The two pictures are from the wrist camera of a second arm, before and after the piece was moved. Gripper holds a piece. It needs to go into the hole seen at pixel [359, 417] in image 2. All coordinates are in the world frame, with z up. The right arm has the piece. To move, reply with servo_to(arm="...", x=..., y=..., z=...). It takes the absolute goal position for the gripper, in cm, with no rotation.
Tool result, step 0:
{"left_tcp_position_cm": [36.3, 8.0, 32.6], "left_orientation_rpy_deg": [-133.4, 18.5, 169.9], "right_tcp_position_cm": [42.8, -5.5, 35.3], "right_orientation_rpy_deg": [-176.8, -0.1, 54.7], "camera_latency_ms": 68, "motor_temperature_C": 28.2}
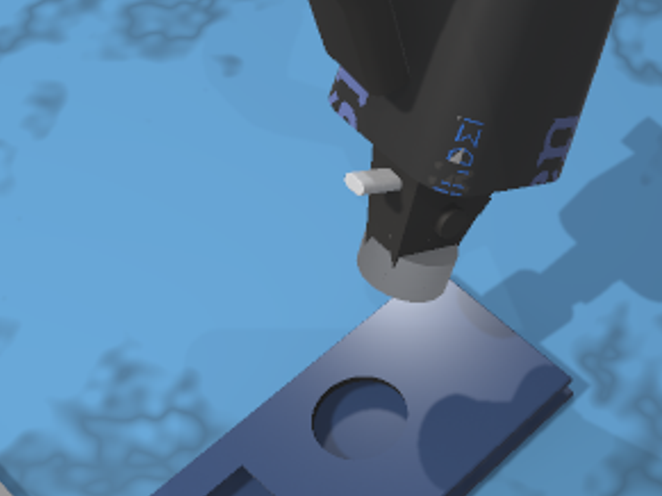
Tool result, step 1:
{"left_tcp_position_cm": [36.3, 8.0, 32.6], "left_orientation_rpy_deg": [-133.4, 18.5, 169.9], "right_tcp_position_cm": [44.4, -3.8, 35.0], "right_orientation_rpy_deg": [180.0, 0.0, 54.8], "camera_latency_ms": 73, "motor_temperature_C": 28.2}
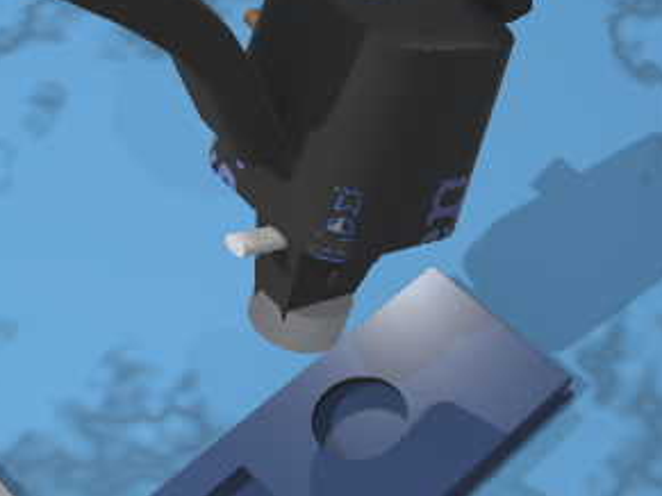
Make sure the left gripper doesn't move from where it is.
servo_to(arm="left", x=36.3, y=8.0, z=32.6)
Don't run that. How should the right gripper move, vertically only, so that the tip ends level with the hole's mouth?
servo_to(arm="right", x=44.4, y=-3.8, z=32.4)
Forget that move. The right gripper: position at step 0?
[42.8, -5.5, 35.3]
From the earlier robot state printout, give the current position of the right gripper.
[44.4, -3.8, 35.0]
